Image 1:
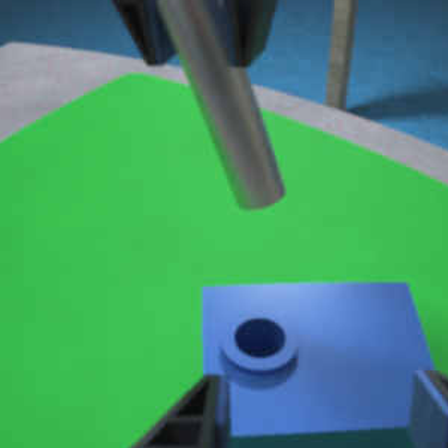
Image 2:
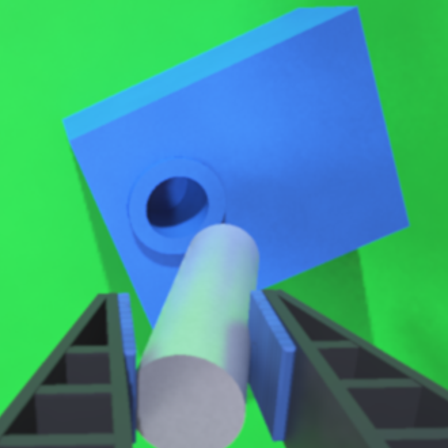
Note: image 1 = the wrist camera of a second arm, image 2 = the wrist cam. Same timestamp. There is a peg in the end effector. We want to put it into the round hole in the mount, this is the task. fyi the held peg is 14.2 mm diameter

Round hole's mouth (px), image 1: (259, 337)
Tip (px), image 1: (261, 196)
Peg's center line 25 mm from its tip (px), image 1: (232, 115)
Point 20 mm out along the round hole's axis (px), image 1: (261, 298)
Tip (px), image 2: (222, 258)
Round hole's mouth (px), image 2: (177, 208)
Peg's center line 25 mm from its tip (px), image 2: (210, 304)
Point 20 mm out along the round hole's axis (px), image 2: (193, 228)
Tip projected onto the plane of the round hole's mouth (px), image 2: (168, 191)
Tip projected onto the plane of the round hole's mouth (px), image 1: (257, 325)
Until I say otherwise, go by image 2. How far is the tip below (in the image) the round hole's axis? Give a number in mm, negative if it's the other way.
-5
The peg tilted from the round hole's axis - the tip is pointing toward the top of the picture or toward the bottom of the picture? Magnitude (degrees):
1.0° down
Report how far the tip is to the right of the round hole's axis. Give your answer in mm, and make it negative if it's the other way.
-3
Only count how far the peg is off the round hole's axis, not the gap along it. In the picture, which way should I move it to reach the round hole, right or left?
right
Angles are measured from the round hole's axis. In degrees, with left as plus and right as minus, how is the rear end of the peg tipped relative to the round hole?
+19.5°
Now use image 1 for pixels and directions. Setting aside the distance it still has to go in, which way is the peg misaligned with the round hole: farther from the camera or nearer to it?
Farther
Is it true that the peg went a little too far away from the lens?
Yes
